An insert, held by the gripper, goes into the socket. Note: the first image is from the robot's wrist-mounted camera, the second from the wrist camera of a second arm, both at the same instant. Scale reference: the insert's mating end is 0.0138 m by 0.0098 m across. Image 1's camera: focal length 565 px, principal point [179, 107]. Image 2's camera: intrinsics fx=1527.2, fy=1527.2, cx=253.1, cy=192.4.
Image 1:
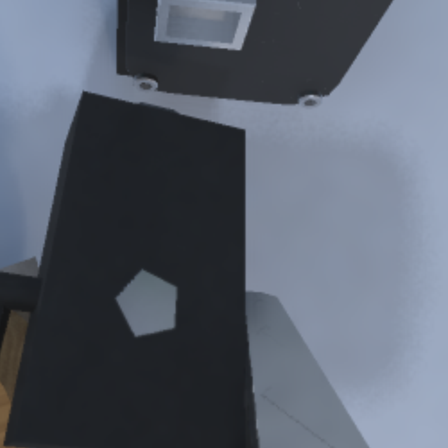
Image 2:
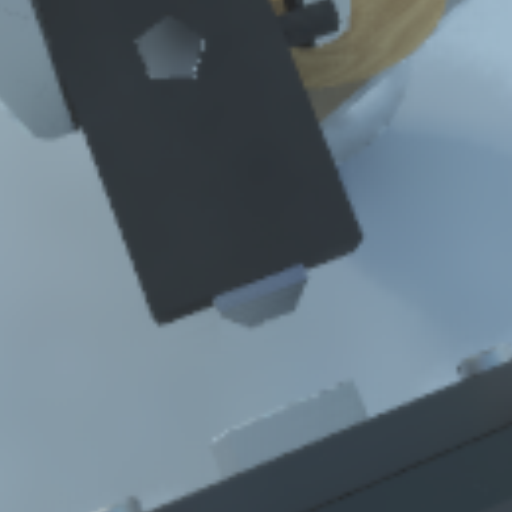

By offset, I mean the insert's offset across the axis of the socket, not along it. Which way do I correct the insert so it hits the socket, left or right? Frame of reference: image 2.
left

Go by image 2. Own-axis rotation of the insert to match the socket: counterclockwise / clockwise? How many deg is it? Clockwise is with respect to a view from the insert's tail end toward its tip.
13° counterclockwise

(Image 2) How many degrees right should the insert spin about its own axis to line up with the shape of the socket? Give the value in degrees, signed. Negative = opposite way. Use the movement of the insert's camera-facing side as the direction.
13

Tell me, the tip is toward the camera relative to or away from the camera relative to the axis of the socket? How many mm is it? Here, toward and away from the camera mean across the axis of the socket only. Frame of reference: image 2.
15.0 mm away

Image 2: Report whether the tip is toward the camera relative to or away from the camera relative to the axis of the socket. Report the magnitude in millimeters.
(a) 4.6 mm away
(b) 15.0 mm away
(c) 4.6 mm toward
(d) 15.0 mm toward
b

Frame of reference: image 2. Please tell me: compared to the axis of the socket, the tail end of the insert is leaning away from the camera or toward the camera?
toward

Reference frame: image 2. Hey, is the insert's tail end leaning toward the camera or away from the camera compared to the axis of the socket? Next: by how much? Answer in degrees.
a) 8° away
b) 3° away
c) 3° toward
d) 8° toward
c

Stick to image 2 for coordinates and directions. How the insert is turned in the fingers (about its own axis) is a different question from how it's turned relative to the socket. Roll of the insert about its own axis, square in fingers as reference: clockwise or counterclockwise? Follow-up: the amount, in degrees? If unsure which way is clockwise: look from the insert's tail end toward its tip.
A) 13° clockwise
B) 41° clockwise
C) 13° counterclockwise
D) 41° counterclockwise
A
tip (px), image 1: [154, 112]
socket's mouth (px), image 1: [202, 25]
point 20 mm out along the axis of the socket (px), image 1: [198, 110]
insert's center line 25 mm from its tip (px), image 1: [142, 225]
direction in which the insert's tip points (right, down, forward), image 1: [0.06, -0.83, 0.55]
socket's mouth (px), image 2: [278, 411]
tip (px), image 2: [272, 319]
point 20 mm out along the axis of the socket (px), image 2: [223, 277]
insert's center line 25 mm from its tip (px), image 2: [212, 164]
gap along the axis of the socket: 13.4 mm
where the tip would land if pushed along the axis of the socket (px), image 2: [307, 404]
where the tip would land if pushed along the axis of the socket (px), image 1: [159, 59]

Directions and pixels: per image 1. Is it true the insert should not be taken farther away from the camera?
Yes

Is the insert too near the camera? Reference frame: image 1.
No
